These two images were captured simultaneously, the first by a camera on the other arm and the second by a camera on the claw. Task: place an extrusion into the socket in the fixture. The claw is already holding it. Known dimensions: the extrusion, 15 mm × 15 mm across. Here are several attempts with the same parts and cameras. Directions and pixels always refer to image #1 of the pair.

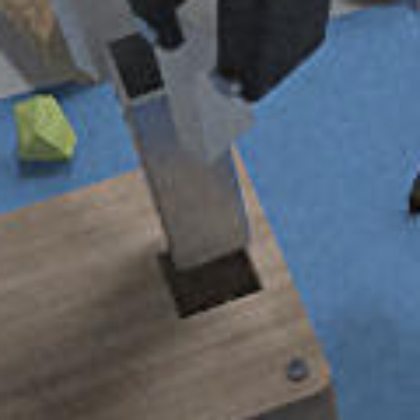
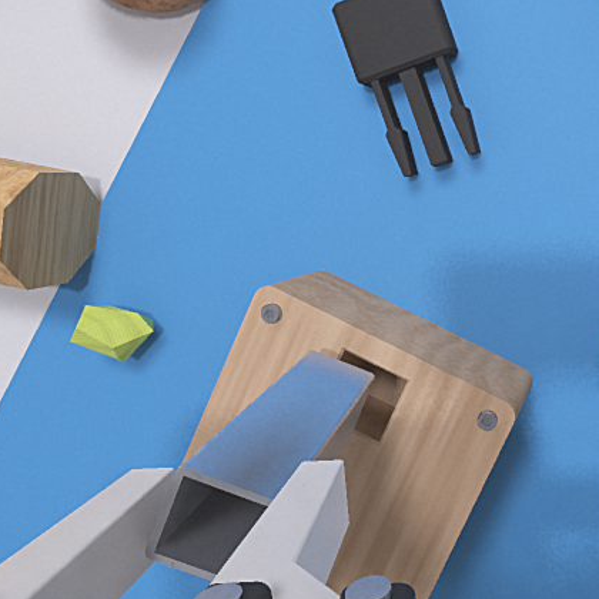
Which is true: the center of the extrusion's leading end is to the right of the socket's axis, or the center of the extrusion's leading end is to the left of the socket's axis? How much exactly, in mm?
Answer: right, 1 mm
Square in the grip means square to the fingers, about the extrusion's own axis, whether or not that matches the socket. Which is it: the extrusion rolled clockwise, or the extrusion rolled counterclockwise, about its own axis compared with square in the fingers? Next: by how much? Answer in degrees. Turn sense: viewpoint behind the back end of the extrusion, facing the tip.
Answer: clockwise, 25 deg
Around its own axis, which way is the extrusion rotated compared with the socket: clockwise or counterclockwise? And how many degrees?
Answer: counterclockwise, 2 deg
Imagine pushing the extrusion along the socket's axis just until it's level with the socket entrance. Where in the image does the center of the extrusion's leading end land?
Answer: (210, 251)

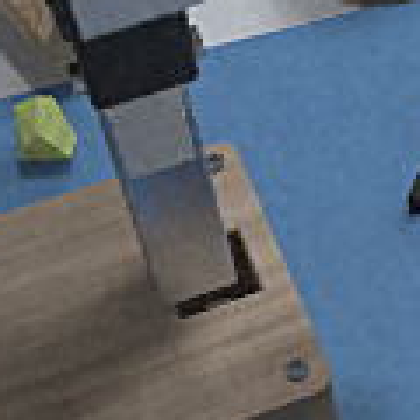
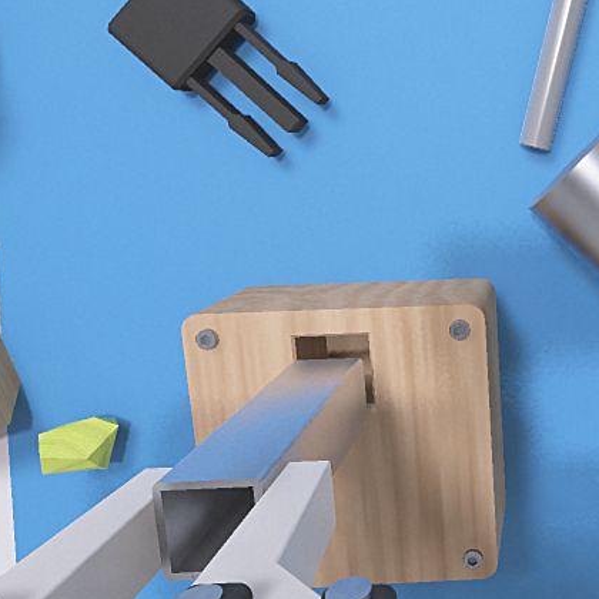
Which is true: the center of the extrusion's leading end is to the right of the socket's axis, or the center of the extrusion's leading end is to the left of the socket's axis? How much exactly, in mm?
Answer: left, 3 mm
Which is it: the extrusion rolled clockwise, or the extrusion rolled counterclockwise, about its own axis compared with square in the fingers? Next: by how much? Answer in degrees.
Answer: 0 deg
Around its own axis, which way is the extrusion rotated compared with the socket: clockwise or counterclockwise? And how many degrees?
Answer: 0 deg
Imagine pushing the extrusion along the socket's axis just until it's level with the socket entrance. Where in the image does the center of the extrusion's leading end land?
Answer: (193, 278)

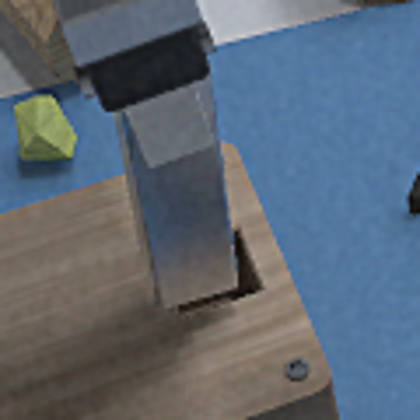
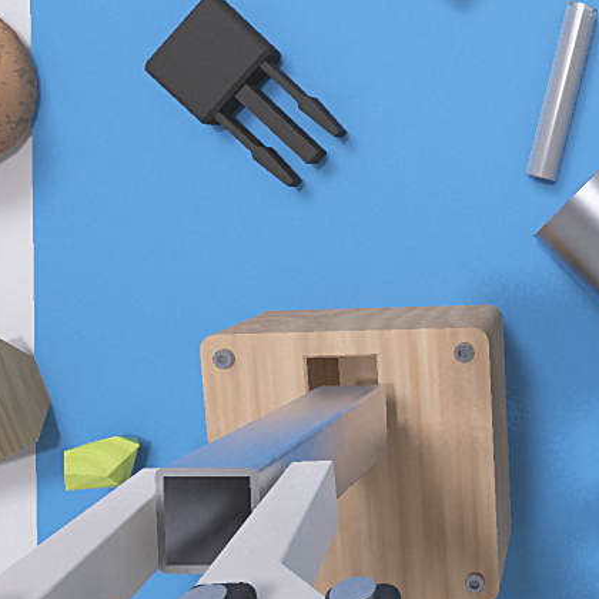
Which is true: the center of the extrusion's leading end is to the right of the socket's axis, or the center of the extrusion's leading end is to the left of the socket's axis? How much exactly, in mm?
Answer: left, 3 mm
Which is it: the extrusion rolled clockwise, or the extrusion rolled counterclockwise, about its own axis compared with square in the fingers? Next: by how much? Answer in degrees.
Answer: 0 deg
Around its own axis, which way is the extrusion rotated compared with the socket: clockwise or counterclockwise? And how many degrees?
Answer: 0 deg
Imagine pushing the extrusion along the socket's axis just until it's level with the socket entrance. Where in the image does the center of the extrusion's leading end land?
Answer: (197, 296)

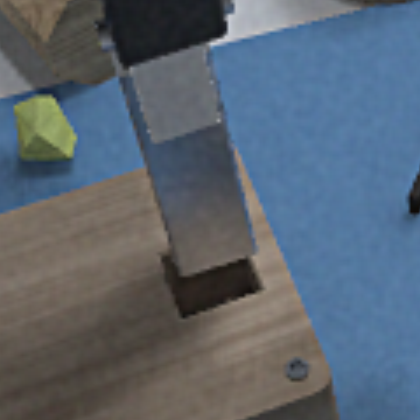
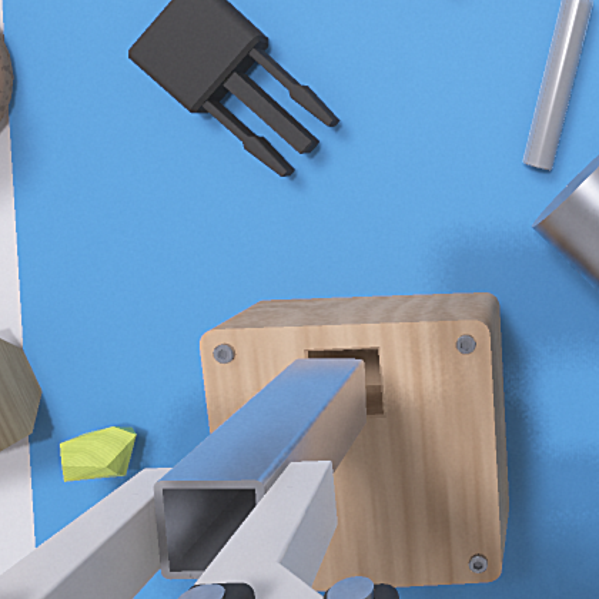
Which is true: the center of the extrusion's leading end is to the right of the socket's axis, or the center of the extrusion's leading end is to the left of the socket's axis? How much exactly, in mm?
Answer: right, 2 mm
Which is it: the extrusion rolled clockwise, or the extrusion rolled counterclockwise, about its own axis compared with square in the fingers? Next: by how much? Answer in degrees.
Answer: clockwise, 2 deg
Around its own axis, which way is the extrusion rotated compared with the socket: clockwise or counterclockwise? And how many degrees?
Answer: clockwise, 2 deg
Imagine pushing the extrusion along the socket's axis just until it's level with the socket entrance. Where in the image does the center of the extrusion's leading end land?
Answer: (218, 268)

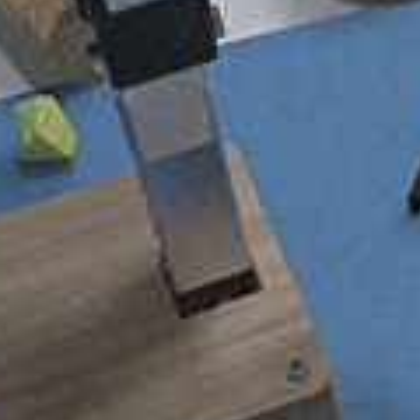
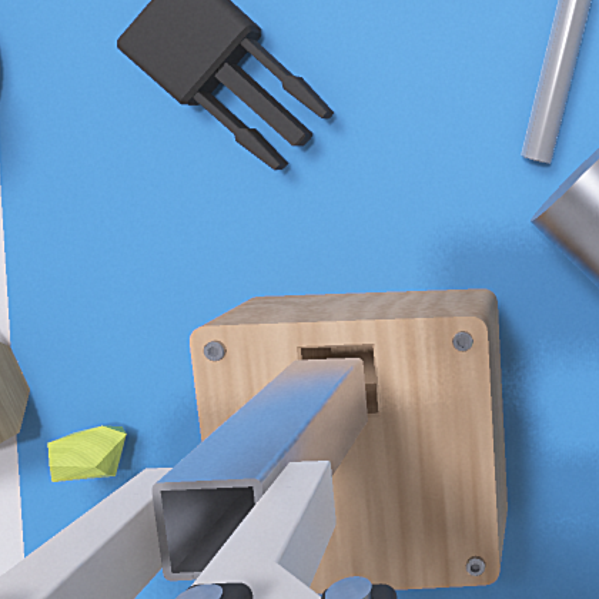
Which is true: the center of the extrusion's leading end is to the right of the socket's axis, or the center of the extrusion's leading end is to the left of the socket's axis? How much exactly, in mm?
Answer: 0 mm
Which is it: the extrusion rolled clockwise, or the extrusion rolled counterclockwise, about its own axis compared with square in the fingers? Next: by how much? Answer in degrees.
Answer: 0 deg
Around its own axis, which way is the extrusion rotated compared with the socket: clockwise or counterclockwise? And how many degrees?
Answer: 0 deg
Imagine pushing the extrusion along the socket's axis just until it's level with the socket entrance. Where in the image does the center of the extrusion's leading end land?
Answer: (209, 271)

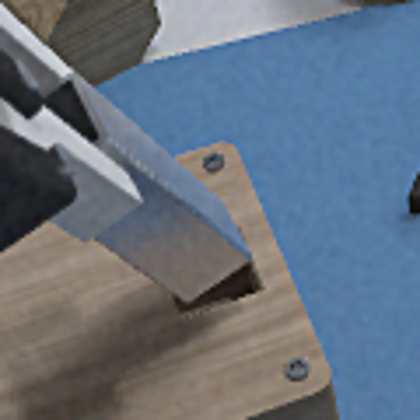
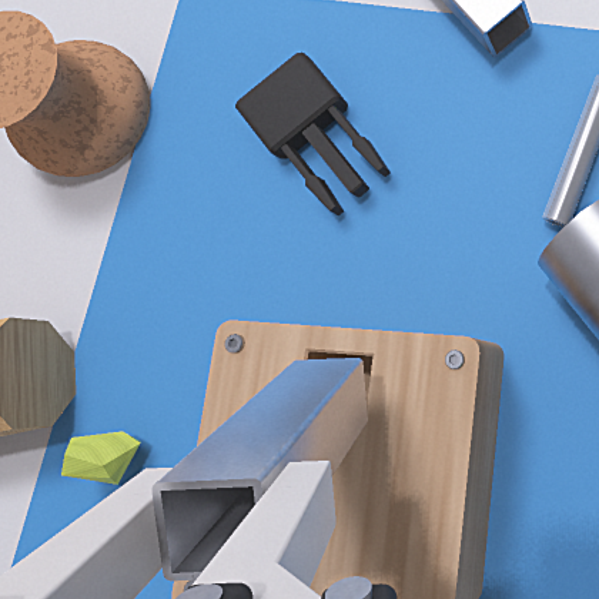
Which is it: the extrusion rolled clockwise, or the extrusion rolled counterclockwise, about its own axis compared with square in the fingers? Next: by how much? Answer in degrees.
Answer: 0 deg
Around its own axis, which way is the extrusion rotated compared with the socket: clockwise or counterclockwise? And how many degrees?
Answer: counterclockwise, 5 deg
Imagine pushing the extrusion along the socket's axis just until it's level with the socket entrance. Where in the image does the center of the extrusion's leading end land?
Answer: (214, 292)
